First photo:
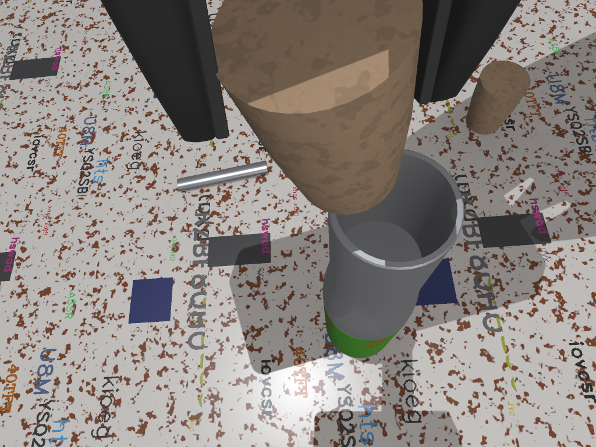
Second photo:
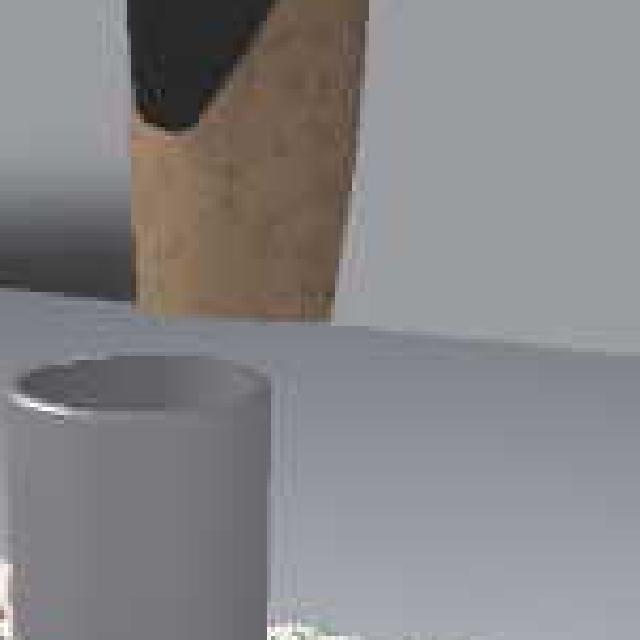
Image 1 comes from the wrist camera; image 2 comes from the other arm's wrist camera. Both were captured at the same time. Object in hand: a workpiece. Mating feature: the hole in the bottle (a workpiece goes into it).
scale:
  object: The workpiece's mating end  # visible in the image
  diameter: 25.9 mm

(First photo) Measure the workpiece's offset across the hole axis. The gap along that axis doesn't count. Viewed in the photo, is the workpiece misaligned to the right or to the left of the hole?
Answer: Left
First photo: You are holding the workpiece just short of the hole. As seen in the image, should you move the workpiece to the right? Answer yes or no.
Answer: Yes
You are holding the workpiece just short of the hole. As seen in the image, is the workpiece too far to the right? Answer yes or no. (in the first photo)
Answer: No
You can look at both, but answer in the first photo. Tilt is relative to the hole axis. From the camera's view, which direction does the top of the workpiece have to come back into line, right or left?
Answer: Right
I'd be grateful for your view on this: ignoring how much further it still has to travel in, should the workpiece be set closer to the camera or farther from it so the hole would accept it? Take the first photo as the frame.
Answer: closer
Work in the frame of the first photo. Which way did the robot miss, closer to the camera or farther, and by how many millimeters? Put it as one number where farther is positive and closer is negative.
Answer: +3.7 mm
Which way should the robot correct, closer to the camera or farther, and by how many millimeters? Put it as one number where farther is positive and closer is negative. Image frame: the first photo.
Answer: -3.7 mm
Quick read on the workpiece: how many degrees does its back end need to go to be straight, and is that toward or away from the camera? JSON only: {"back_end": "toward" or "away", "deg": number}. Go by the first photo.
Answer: {"back_end": "away", "deg": 4}
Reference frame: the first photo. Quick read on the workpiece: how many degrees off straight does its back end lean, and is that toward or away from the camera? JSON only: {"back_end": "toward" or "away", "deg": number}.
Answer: {"back_end": "toward", "deg": 4}
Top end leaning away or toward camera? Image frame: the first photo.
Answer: toward
